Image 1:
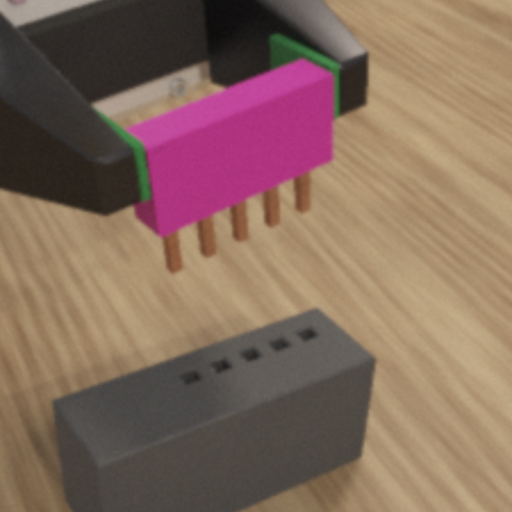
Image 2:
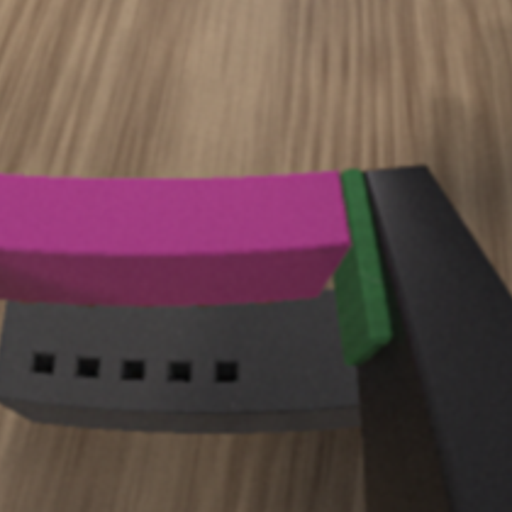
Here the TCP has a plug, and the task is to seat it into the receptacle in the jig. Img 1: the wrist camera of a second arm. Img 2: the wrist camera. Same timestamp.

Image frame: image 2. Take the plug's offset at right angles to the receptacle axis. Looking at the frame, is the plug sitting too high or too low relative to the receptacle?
Too high
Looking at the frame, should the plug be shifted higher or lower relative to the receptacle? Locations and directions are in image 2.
Lower
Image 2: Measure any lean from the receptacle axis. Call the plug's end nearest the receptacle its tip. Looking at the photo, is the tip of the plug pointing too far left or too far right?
It's pointing too far left.
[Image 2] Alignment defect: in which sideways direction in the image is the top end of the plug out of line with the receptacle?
Right
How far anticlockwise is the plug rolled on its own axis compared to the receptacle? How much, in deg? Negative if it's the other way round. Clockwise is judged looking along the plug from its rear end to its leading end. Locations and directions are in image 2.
4
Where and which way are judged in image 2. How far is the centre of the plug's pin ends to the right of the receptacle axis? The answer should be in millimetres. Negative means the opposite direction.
6.0
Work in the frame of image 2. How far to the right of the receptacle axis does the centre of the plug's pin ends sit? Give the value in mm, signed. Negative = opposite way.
6.0
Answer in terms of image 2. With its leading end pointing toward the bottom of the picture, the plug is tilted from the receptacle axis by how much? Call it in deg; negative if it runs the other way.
0
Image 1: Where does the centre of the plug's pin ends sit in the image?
(240, 238)
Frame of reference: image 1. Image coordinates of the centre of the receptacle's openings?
(250, 353)
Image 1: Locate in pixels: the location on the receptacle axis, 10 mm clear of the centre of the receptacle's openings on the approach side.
(251, 318)
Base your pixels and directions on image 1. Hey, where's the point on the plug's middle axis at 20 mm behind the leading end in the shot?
(233, 150)
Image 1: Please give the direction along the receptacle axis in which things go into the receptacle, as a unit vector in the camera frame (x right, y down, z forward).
[-0.02, 0.77, 0.64]
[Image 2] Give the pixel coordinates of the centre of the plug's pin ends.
(146, 299)
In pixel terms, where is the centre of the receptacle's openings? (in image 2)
(133, 370)
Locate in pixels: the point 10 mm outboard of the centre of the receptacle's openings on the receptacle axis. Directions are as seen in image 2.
(125, 358)
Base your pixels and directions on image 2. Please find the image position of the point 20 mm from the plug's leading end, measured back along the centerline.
(146, 250)
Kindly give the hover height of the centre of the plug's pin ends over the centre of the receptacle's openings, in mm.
34.6
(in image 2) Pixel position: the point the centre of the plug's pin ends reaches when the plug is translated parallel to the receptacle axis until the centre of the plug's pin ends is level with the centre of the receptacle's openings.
(168, 353)
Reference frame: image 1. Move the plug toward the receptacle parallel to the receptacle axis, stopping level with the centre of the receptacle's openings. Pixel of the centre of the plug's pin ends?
(236, 370)
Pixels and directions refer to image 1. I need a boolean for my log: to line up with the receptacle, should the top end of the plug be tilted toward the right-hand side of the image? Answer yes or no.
yes
